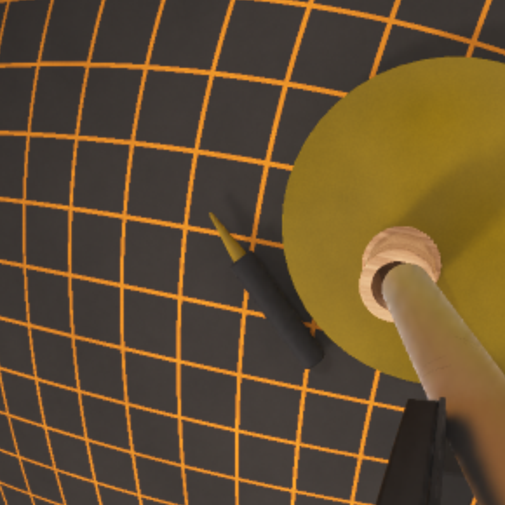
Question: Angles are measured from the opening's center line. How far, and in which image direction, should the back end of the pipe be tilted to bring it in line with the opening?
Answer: 13° to the left
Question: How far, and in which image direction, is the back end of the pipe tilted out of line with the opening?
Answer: 13° to the right
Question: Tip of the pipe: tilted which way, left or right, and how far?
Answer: 13° to the left
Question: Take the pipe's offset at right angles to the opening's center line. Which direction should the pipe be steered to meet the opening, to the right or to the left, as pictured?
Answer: It should be steered to the left.
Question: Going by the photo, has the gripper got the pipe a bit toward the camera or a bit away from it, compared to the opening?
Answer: A bit toward the camera, 3.3 mm.
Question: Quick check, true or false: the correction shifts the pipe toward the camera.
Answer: False
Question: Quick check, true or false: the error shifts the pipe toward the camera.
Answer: True
